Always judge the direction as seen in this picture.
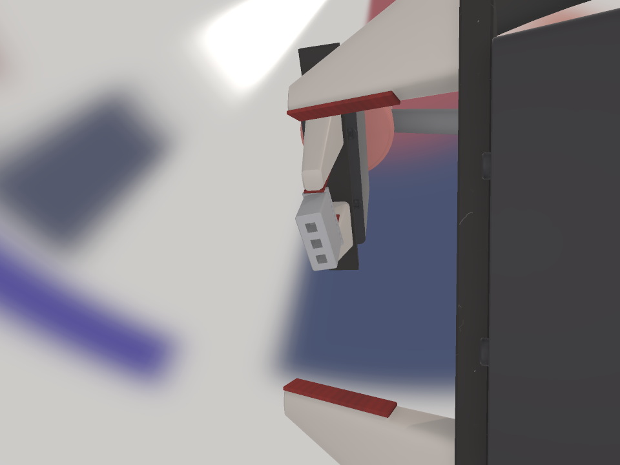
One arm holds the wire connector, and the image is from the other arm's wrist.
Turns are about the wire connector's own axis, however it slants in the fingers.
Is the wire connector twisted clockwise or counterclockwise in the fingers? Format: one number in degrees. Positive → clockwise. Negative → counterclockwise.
-8
